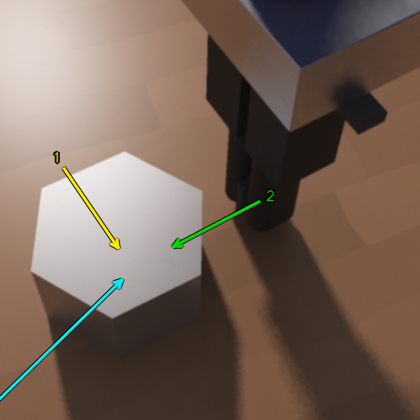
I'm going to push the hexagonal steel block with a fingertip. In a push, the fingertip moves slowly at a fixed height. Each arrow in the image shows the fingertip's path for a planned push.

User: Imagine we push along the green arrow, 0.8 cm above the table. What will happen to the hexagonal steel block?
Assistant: It slides along with almost no turn.
